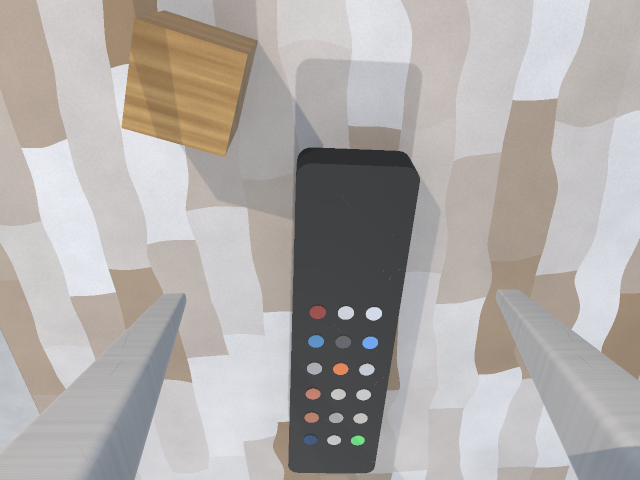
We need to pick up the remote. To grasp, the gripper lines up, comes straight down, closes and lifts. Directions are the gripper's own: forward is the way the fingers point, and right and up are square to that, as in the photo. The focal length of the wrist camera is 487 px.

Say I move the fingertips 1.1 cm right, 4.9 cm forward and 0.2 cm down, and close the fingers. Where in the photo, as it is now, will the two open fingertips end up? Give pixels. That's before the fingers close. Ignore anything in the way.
(238, 231) and (480, 229)

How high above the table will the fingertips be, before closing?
0.6 cm

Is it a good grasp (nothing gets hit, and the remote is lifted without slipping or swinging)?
Yes.

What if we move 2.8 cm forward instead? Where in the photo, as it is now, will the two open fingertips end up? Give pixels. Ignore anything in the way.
(202, 253) and (471, 250)
